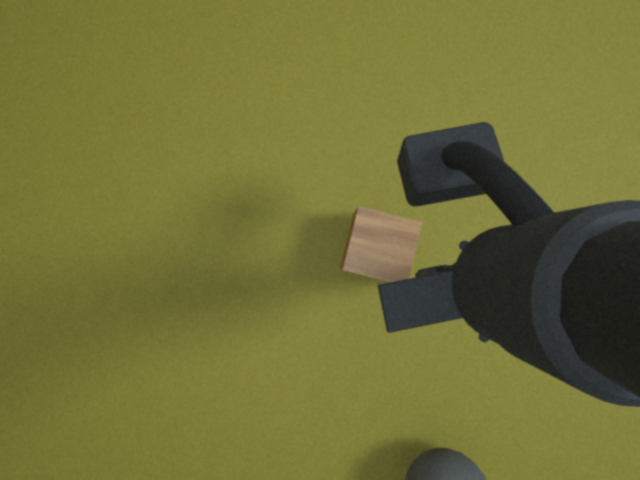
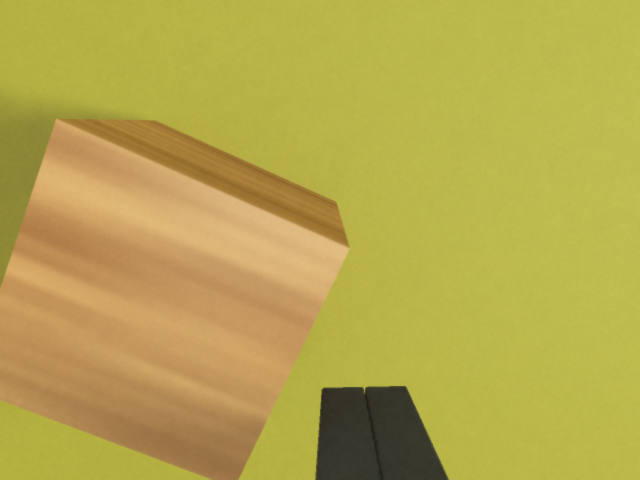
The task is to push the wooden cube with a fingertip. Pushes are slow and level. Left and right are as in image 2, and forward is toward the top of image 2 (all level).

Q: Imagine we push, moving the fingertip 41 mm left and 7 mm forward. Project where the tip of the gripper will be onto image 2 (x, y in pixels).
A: (176, 376)

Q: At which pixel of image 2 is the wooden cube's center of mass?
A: (188, 276)

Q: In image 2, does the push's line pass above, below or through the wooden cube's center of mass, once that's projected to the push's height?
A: Below it

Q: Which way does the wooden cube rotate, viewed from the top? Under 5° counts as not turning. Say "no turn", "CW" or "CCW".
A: CW

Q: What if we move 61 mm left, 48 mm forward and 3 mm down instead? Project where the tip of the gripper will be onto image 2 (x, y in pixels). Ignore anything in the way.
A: (66, 186)

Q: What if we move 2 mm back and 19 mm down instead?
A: (356, 371)

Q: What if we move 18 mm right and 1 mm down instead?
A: (443, 404)
